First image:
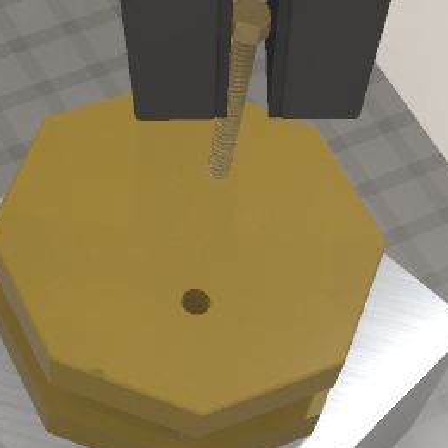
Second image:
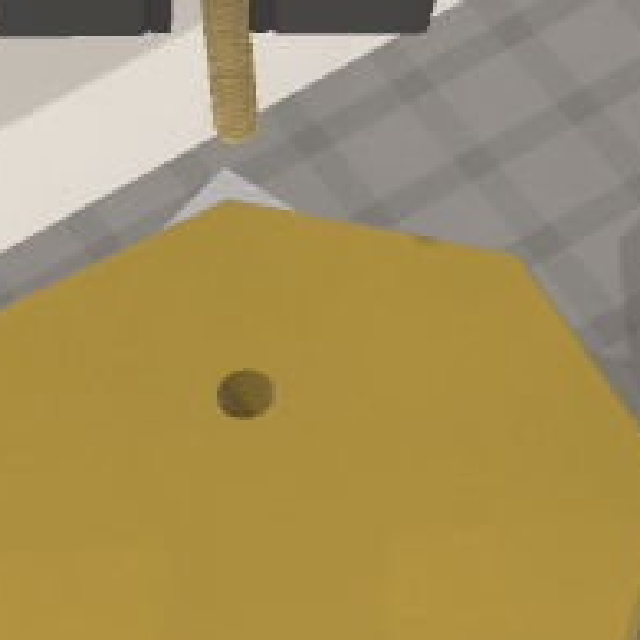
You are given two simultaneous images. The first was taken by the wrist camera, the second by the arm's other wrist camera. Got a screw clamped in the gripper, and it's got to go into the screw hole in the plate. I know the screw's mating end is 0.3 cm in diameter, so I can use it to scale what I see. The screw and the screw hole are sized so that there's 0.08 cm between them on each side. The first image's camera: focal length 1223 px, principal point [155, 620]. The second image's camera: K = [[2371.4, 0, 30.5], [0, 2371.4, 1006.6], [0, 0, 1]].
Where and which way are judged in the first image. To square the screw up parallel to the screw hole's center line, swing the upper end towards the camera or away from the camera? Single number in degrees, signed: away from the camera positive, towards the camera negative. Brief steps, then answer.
If it were straight, the screw would be seen about 41° from end-on
It's seen about 45° from end-on
Its upper end leans 45 - 41 = 4° away from the camera, so its tip points towards the camera
So: -4
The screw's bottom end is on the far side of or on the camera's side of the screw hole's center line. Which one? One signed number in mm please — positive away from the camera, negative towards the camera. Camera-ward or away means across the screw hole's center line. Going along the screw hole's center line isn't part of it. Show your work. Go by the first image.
The first image: tip at [218, 173], screw hole at [196, 301]
The second image: tip at [236, 126], screw hole at [245, 394]
Let g be the gap along the axis, d the offset away from the first image's camera, and s the offset to the right in the first image
s ≈ -1.0 mm
In the first image it looks 16.2 mm out along the axis: 0.58 g + 0.81 d = 16.2
In the second image it looks 17.2 mm out along the axis: 0.58 g - 0.79 d + 0.2 s = 17.2
Solving: g = 29.0 mm, d = -0.7 mm
So: -0.7
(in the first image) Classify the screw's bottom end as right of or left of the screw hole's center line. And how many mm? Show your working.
Tip at [218, 173], screw hole at [196, 301]
Gap along the axis ≈ 28.8 mm
Pushed straight in, it lands at [188, 304]
Its miss has a component of 6.5 px left
Scale that way ≈ 6.65 px/mm
Offset = 6.5 / 6.65 = 1.0 mm
So: 1.0 mm left
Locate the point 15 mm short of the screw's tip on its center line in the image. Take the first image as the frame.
[237, 78]
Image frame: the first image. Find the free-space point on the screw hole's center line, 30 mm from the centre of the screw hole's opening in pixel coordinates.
[227, 164]
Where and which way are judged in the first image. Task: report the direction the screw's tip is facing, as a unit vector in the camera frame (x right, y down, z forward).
[-0.11, 0.41, 0.91]
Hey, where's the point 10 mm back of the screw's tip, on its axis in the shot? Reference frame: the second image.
[226, 22]
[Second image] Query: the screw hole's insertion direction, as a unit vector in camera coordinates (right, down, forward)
[0.14, 0.36, 0.92]
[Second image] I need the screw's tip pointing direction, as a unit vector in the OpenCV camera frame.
[0.14, 0.29, 0.95]
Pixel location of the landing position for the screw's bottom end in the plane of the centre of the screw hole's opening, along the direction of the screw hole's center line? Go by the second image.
[259, 387]
